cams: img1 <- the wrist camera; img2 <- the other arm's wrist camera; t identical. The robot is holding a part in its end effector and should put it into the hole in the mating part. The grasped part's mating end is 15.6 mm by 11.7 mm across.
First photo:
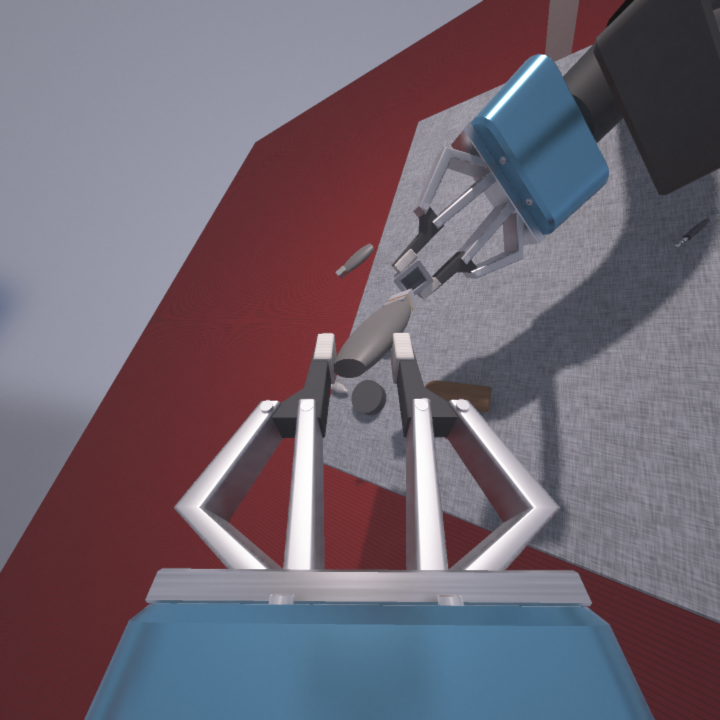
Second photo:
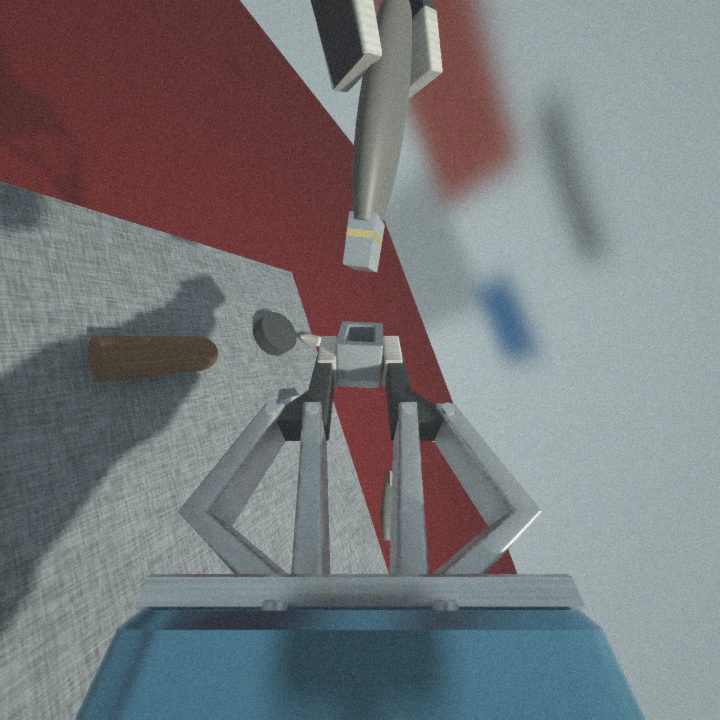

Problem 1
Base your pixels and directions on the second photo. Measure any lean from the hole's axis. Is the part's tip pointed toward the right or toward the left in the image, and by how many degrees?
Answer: Toward the left, 8°
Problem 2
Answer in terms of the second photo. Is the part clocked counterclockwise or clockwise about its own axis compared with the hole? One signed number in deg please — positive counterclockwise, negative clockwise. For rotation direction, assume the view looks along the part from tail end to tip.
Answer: -15
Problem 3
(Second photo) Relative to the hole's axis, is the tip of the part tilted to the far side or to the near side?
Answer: near side
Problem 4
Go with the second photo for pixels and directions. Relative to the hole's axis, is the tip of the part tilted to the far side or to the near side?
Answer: near side
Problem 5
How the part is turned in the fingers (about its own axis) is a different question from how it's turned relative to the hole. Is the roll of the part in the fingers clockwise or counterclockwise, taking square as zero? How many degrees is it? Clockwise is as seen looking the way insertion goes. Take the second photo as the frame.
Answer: counterclockwise, 28°
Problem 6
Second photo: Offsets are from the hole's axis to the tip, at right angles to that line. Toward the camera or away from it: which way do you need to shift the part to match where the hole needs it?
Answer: Toward
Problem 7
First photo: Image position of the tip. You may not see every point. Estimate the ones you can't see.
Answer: (405, 299)
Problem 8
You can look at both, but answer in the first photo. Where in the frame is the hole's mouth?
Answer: (413, 280)
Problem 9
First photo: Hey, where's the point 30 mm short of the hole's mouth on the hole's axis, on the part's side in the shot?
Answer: (415, 289)
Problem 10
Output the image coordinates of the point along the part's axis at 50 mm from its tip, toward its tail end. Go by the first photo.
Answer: (379, 330)
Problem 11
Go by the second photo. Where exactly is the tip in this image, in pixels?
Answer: (360, 268)
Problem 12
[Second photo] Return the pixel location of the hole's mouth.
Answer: (360, 332)
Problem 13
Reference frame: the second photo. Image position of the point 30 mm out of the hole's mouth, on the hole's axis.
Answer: (362, 267)
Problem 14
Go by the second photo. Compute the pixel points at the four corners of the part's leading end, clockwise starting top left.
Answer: (343, 264), (368, 267), (376, 272), (354, 269)
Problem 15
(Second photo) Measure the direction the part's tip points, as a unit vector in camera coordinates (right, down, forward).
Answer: [-0.15, 0.96, 0.25]
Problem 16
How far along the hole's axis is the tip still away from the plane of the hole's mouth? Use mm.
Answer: 27 mm
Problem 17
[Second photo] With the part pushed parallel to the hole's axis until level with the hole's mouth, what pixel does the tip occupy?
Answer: (359, 324)
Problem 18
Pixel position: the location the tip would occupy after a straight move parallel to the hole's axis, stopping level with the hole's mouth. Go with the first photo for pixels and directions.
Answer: (404, 289)
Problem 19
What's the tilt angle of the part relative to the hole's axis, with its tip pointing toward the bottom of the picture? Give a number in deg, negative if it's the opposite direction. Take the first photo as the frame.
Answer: -7
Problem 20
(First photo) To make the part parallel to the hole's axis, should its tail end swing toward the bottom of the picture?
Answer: no
